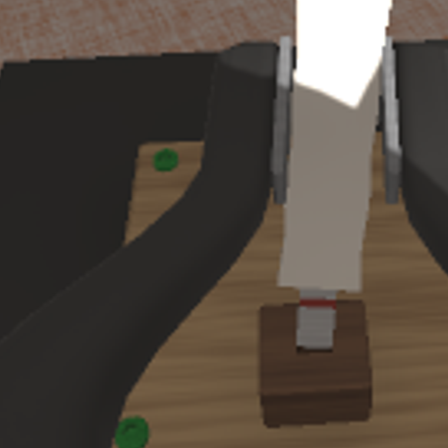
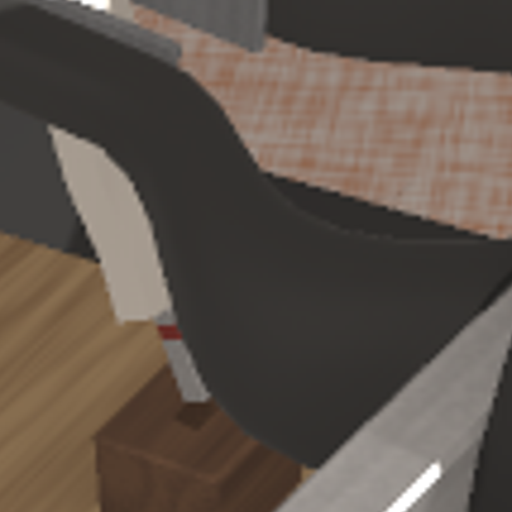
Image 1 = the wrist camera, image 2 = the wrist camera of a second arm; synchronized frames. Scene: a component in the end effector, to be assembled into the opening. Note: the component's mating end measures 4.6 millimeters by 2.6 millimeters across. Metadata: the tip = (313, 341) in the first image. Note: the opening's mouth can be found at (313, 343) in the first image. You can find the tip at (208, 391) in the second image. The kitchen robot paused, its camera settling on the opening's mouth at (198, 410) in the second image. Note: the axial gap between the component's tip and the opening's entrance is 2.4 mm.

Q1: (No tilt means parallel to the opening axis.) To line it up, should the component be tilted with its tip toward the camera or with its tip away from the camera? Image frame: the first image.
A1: Tilt it 25.2° with its tip away from the camera.
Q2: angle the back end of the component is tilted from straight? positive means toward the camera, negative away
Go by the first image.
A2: -25.2°
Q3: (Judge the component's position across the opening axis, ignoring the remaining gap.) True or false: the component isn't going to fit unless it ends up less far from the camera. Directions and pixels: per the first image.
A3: False
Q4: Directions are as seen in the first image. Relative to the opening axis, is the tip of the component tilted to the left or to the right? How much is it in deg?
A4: 6.7 degrees left
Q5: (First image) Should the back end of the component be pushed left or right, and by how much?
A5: Left, 6.7°
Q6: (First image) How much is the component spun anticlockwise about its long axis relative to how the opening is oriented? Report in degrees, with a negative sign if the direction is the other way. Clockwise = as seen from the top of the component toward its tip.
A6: -3.9
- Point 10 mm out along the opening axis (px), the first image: (311, 302)
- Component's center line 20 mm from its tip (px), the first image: (326, 202)
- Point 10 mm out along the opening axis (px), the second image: (194, 315)
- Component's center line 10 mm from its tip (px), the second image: (169, 284)
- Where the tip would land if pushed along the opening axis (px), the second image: (209, 414)
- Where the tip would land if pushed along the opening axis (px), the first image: (314, 350)
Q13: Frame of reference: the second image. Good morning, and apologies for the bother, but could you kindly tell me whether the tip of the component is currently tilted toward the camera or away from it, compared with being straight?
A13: Toward
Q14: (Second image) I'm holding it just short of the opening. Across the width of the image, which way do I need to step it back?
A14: To the left.
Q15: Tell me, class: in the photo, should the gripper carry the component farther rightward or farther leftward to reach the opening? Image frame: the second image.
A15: It should carry it farther leftward.
